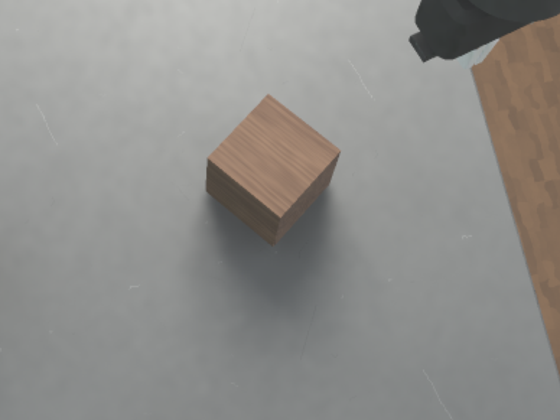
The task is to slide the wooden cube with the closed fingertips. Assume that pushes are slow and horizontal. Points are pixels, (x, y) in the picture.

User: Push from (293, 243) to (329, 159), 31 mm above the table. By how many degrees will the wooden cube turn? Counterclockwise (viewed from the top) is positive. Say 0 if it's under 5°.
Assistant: 13
